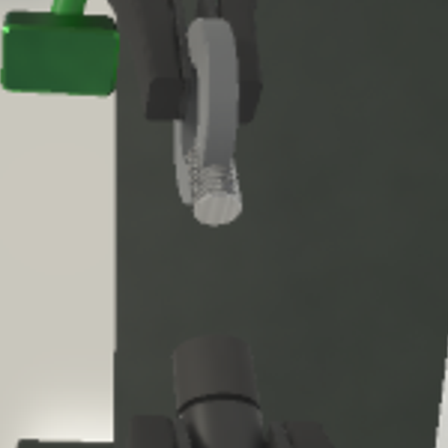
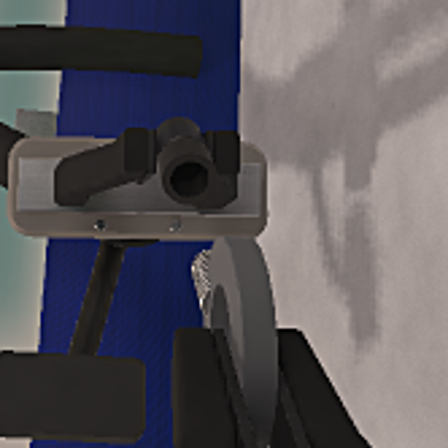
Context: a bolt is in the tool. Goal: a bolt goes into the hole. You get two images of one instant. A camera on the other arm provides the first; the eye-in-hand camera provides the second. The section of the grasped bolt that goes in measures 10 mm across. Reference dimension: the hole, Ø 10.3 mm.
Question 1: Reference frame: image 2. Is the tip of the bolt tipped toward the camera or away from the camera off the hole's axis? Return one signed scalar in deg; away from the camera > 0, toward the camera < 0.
1

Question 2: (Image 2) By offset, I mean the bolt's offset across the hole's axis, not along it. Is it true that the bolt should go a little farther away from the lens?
No

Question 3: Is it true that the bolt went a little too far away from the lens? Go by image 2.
Yes
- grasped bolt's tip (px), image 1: (217, 210)
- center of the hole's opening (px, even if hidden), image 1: (211, 354)
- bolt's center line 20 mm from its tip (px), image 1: (206, 140)
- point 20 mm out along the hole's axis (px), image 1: (200, 267)
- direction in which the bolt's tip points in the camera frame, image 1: [-0.01, 0.76, -0.65]
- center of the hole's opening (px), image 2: (189, 179)
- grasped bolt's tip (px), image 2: (212, 267)
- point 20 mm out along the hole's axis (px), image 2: (200, 215)
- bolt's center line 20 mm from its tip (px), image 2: (227, 317)
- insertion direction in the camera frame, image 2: [-0.01, -0.36, 0.93]
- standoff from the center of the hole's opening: 27.3 mm
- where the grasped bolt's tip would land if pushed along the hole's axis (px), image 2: (196, 212)
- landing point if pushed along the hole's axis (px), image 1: (234, 328)

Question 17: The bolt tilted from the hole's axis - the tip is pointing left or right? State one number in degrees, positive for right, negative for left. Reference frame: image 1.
0
